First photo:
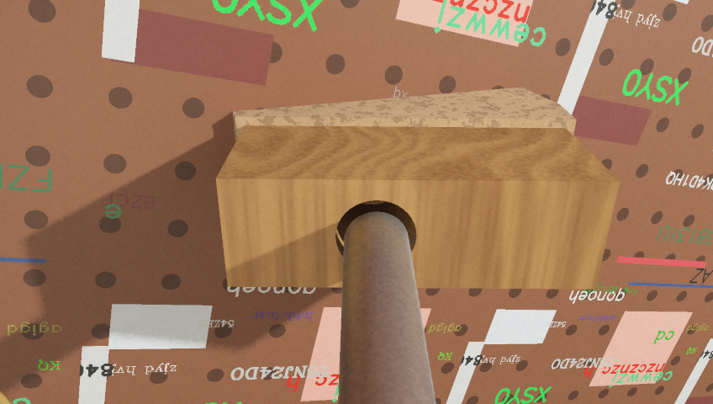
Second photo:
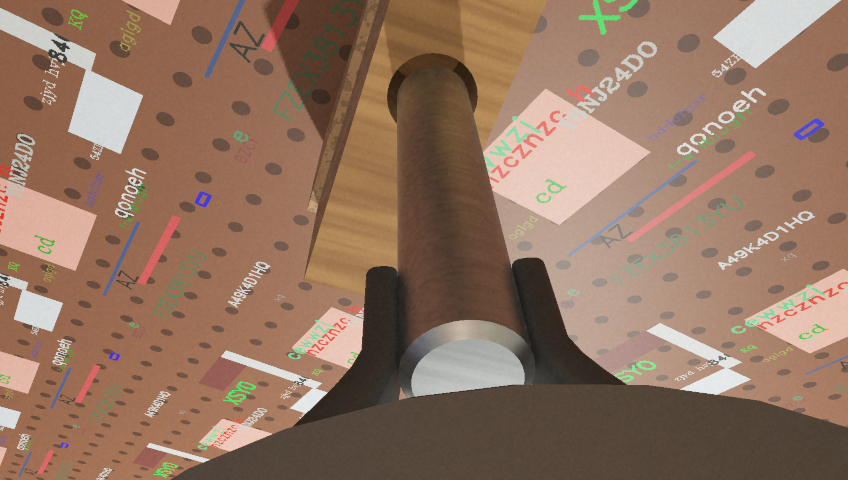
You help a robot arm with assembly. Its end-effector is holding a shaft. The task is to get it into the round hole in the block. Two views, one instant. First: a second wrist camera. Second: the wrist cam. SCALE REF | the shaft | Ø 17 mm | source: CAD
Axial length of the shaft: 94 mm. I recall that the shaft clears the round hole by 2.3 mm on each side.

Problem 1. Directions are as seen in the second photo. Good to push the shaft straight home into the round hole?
Yes. It's lined up and straight, so push it straight in.
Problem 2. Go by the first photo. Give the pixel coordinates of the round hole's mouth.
(376, 236)
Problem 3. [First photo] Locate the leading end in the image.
(376, 237)
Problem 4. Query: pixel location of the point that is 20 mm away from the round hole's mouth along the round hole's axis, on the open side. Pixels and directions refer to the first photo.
(378, 278)
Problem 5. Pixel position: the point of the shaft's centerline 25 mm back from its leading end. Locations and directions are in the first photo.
(379, 292)
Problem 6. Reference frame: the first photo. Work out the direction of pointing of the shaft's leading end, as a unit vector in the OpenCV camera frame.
[0.00, -0.44, 0.90]
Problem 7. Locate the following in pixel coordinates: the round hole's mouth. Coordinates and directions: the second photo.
(432, 98)
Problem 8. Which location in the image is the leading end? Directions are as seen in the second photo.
(432, 98)
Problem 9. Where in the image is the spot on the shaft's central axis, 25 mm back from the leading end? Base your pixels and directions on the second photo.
(438, 143)
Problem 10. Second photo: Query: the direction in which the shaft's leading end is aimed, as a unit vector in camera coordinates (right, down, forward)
[-0.04, -0.54, 0.84]
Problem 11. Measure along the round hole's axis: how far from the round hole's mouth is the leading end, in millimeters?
0.4 mm
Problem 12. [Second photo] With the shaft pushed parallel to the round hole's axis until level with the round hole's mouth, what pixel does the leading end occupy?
(432, 98)
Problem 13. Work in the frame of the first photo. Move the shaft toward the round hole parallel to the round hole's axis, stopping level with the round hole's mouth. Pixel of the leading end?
(376, 236)
